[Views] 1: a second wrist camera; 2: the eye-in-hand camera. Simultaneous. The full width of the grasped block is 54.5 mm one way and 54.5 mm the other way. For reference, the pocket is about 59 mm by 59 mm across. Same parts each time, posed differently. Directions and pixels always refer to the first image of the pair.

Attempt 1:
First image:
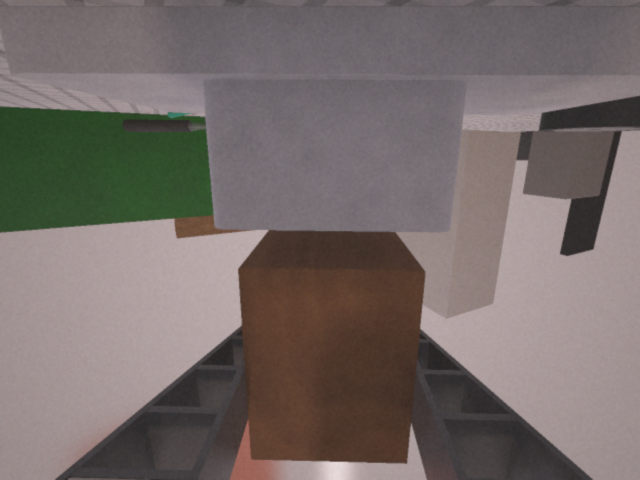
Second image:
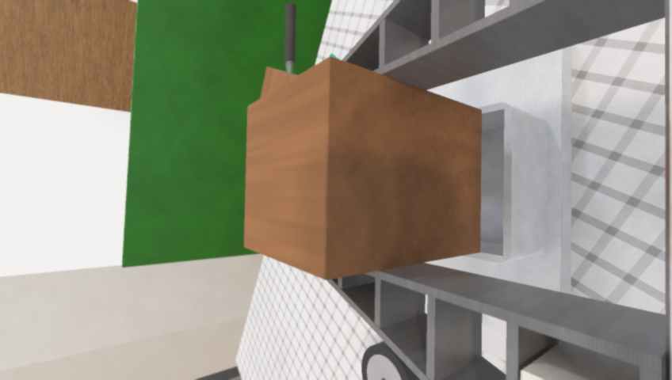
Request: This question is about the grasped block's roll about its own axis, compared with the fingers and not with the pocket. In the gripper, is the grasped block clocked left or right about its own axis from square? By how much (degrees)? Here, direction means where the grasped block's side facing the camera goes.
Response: 0°
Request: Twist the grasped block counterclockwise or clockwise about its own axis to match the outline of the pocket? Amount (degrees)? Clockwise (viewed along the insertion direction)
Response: 0°
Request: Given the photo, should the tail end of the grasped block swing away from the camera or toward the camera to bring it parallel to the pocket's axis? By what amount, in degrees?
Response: 0°
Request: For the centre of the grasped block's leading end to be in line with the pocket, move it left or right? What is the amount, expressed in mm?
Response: 0.0 mm
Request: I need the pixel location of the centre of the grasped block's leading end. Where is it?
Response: (331, 242)
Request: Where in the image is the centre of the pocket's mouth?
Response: (332, 208)

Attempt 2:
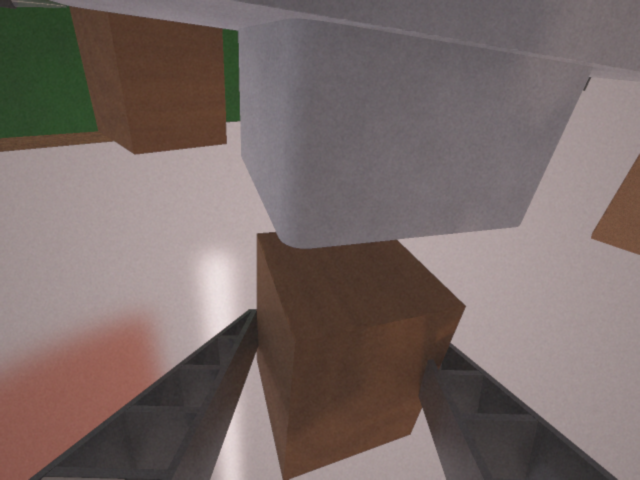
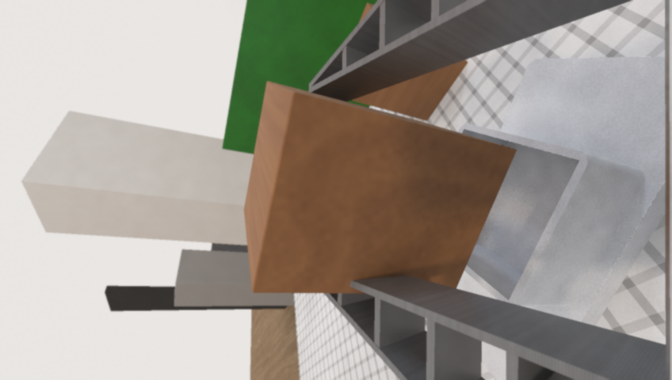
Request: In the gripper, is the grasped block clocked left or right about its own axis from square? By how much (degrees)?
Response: Right, 22°
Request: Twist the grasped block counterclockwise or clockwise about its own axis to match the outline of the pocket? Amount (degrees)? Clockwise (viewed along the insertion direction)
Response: 0°
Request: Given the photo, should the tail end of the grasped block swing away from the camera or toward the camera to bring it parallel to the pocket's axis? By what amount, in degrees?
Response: 0°
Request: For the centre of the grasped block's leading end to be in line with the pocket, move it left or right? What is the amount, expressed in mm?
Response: Left, 0.6 mm
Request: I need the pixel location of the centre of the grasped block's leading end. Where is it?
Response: (350, 265)
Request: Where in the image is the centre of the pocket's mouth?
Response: (362, 183)

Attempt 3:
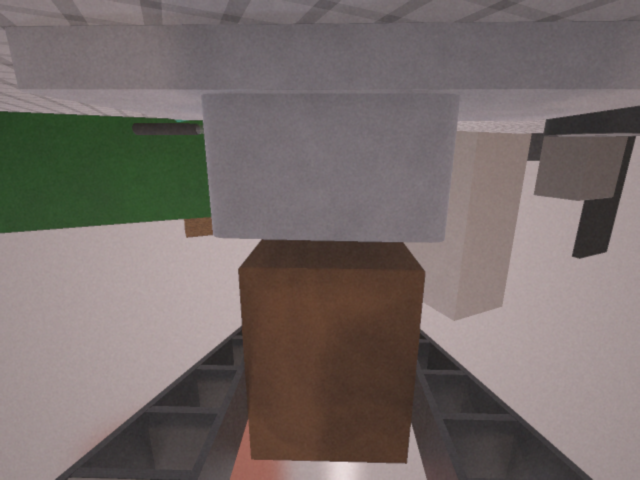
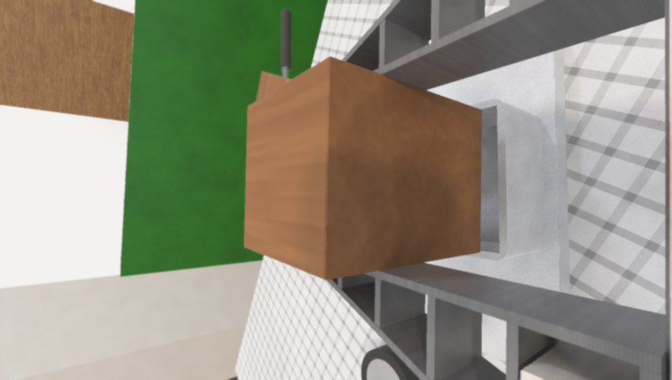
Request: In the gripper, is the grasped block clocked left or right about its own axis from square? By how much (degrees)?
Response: 0°
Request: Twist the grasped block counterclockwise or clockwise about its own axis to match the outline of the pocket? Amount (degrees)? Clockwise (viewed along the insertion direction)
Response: Counterclockwise, 2°
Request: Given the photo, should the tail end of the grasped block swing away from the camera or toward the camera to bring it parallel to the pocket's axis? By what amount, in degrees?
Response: 0°
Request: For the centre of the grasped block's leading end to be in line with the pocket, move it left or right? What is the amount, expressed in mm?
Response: Left, 0.5 mm
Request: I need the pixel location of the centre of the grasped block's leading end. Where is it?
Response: (331, 242)
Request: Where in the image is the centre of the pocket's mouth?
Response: (330, 215)

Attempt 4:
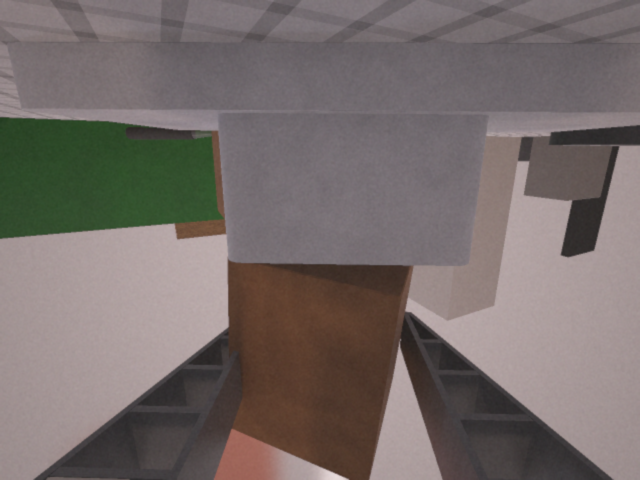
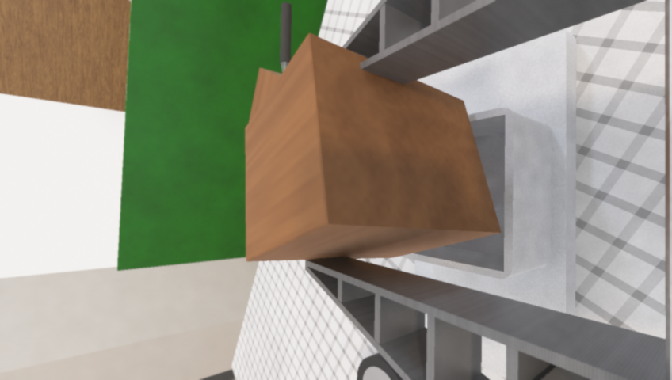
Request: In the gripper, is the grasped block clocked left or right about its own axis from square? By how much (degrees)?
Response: Left, 19°
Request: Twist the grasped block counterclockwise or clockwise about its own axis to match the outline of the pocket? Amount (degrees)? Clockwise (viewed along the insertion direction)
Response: Clockwise, 19°
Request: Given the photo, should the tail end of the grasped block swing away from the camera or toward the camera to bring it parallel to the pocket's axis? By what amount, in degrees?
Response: Toward, 3°
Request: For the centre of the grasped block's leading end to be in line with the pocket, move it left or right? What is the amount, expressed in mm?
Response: Right, 2.8 mm
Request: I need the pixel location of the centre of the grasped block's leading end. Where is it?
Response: (336, 246)
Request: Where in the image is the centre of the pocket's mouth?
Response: (344, 232)
